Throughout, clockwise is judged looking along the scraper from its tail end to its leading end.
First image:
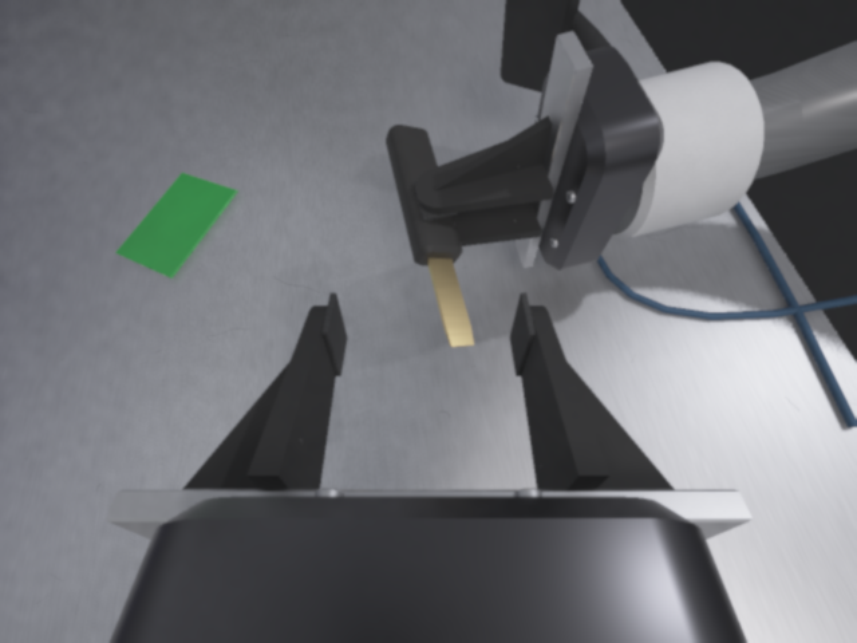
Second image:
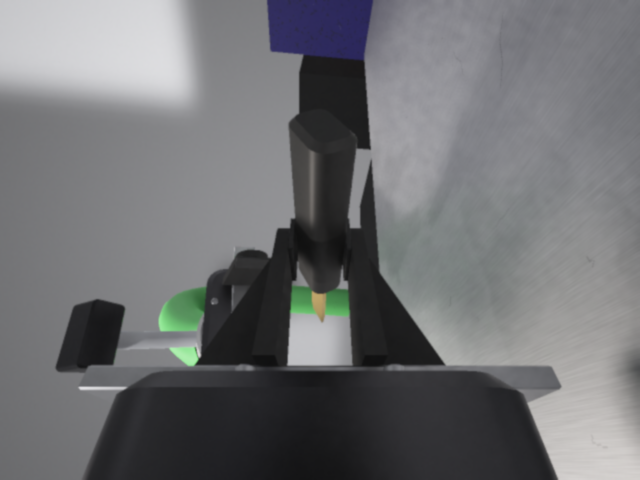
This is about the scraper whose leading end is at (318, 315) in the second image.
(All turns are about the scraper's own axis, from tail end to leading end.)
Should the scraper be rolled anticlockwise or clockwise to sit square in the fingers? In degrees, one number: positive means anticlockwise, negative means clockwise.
-28

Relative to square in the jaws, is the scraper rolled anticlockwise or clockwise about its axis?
Anticlockwise
